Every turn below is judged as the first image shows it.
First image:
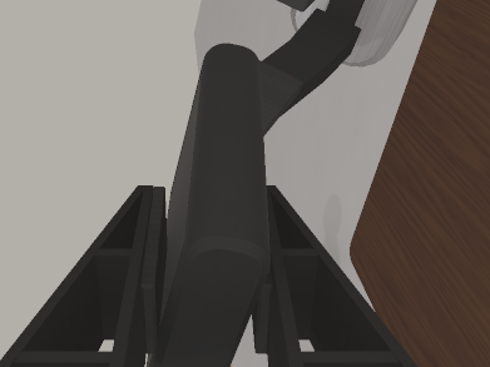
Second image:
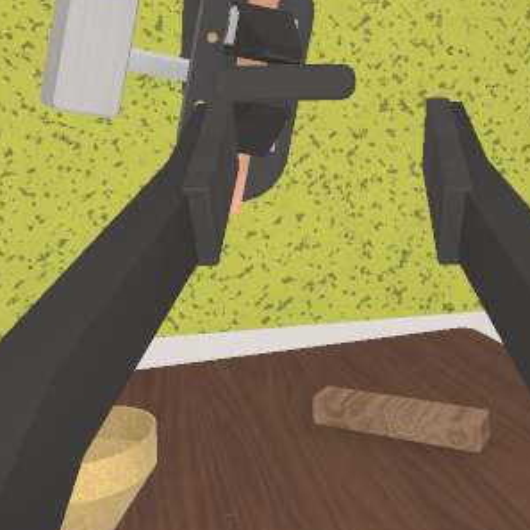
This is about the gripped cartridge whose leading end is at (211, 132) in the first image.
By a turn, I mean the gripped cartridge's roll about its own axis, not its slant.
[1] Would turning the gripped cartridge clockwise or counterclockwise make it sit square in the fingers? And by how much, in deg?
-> 12 degrees counterclockwise
